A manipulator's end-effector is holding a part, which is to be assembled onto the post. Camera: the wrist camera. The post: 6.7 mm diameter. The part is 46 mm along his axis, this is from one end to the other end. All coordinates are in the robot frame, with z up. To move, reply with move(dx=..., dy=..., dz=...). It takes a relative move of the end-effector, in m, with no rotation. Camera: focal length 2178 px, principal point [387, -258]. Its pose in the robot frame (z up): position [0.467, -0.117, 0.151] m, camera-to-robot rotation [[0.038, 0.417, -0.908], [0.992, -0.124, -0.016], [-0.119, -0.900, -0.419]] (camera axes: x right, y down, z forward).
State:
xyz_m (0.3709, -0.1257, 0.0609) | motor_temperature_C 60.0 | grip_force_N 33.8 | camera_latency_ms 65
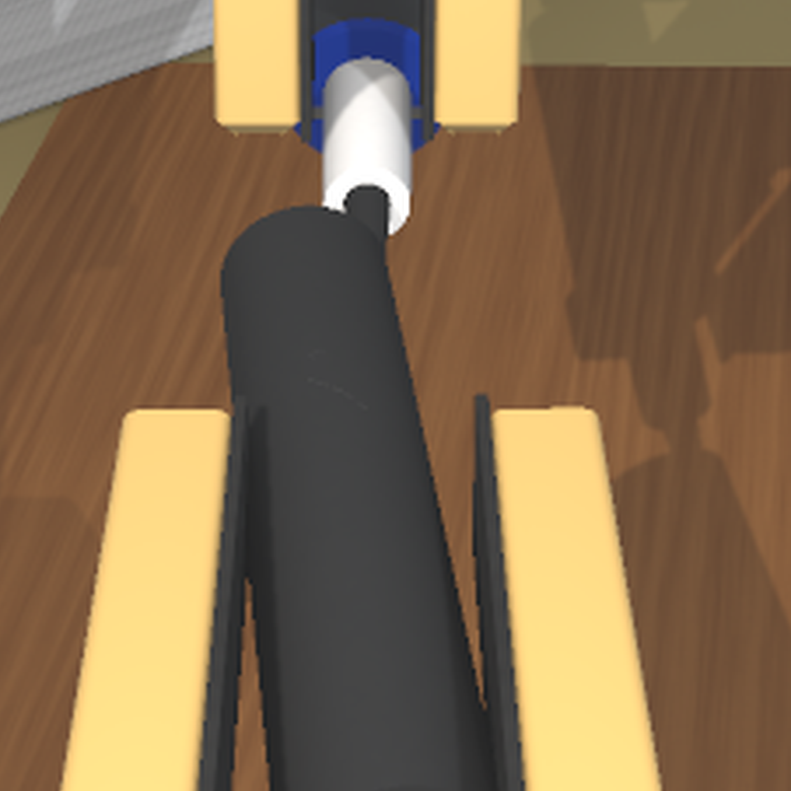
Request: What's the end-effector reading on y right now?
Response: -0.1257 m
